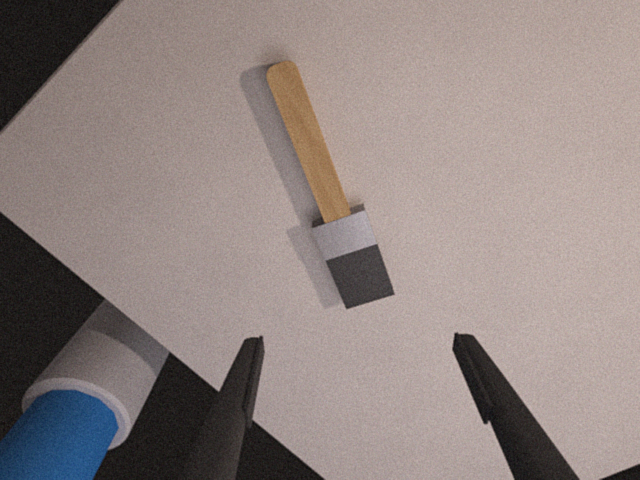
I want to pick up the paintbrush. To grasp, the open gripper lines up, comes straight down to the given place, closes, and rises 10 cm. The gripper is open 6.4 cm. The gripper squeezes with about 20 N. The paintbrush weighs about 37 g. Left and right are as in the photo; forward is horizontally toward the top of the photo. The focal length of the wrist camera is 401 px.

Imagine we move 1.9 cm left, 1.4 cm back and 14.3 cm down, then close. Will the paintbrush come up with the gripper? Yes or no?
No

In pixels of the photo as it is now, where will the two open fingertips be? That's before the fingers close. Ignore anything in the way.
(264, 217) and (359, 215)

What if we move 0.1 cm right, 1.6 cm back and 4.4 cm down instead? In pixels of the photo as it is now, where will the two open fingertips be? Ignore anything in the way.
(280, 305) and (420, 303)

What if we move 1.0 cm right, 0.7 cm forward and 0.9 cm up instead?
(289, 343) and (495, 340)

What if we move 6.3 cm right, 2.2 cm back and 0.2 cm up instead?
(442, 396) and (622, 394)

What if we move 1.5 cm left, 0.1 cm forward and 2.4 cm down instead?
(233, 299) and (396, 296)

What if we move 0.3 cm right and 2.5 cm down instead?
(278, 301) and (440, 298)

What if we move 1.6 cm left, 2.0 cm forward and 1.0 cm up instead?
(201, 314) and (417, 310)

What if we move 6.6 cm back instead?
(273, 468) and (429, 466)
